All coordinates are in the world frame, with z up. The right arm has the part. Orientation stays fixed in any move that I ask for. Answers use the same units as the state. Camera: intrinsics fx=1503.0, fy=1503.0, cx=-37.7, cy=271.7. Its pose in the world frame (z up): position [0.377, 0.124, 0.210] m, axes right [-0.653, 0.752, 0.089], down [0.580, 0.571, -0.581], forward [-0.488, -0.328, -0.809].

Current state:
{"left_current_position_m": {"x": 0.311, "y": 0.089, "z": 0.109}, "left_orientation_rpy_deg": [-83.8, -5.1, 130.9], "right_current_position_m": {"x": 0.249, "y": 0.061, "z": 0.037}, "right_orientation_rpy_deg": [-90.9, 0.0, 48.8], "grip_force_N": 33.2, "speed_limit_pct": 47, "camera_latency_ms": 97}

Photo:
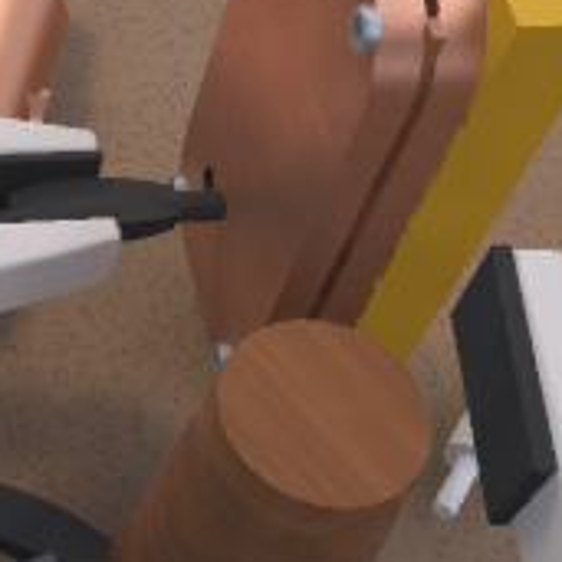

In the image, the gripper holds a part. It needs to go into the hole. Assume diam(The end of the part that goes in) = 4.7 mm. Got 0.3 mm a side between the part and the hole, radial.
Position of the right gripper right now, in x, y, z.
{"x": 0.249, "y": 0.061, "z": 0.037}
